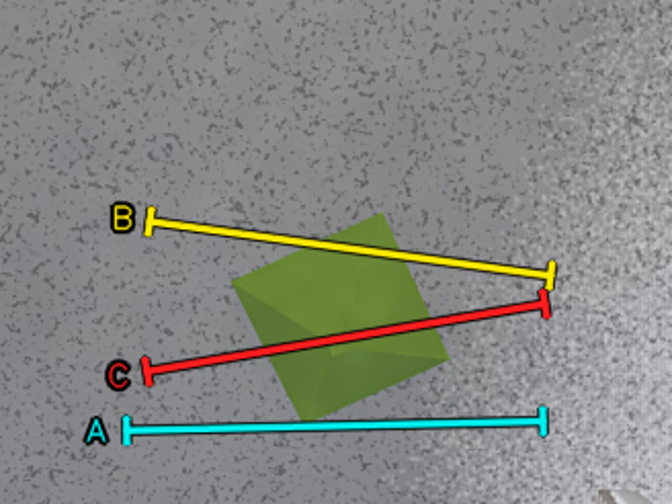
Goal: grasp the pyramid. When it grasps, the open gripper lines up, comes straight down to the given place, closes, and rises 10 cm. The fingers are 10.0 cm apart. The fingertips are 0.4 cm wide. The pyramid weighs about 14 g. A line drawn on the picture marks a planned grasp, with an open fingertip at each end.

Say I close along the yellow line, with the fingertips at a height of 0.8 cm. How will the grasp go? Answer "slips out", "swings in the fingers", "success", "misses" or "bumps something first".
slips out
